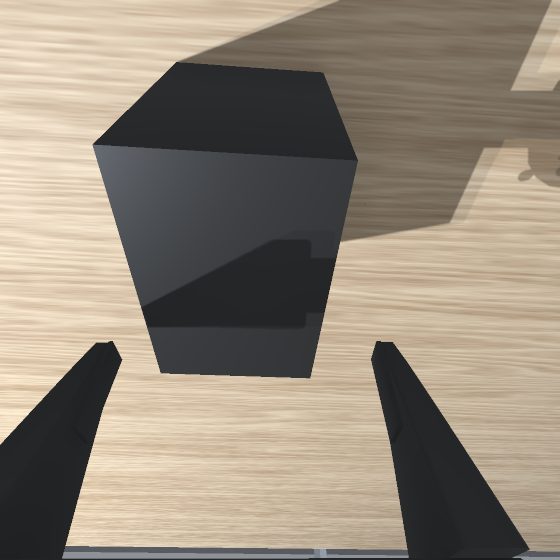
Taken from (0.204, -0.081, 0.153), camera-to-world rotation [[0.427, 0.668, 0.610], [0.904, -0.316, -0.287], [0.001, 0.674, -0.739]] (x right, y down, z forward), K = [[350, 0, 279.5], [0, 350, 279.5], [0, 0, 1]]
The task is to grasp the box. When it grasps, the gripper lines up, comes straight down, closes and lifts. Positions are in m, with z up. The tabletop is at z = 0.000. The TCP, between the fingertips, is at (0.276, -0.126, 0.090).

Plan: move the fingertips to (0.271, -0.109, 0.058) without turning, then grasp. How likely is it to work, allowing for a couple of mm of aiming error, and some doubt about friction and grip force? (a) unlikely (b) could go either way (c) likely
a

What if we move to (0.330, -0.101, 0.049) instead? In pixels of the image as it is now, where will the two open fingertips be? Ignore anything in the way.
(276, 325) and (442, 325)

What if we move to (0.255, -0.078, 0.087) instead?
(222, 230) and (556, 230)

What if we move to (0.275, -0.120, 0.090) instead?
(132, 342) and (394, 341)

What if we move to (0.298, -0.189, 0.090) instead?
(30, 422) and (226, 422)
